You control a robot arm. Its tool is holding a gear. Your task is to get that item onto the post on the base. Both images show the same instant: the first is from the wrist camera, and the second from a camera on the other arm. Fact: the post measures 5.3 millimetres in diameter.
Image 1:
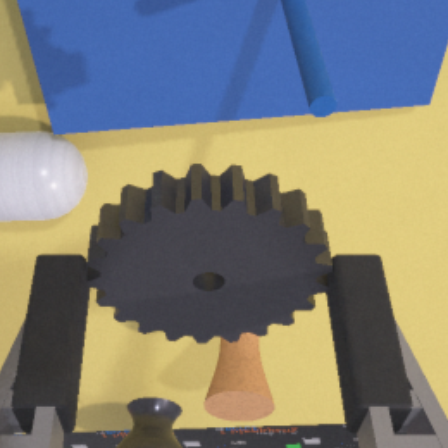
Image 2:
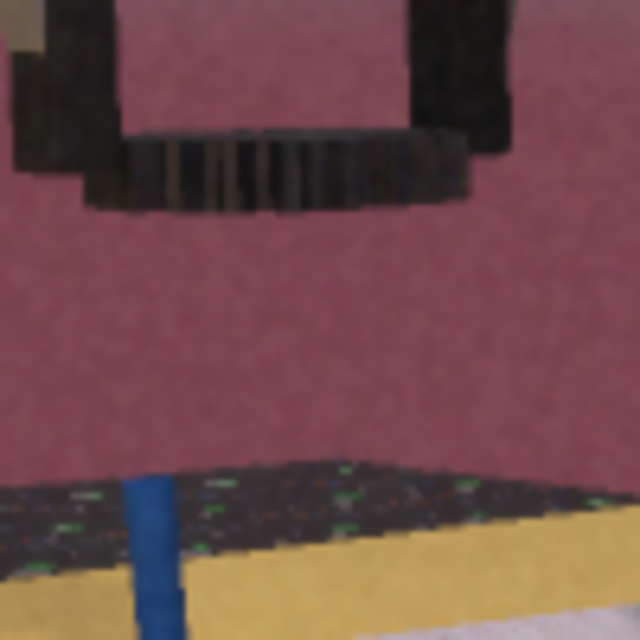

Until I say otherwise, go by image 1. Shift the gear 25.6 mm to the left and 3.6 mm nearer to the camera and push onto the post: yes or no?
No. That move goes the wrong way. Tilt the gear's tail end 4° to the right, pivoting on its leading end. Move the gear 25.6 mm to the right and 3.6 mm nearer to the camera. Then guide it straight on.
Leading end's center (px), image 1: [208, 248]
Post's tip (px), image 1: [323, 106]
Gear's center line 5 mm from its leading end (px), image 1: [208, 270]
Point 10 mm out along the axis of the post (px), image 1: [333, 142]
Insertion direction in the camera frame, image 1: [-0.06, -0.79, 0.61]
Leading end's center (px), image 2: [277, 202]
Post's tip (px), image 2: [148, 481]
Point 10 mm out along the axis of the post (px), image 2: [139, 386]
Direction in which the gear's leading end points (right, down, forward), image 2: [0.01, 0.99, 0.14]
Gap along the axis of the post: 25.9 mm
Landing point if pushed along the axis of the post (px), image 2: [297, 436]
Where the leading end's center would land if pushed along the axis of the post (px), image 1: [197, 147]

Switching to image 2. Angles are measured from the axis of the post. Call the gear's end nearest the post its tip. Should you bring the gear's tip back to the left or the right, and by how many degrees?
The right, 3°

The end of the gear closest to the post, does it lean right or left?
It leans left.
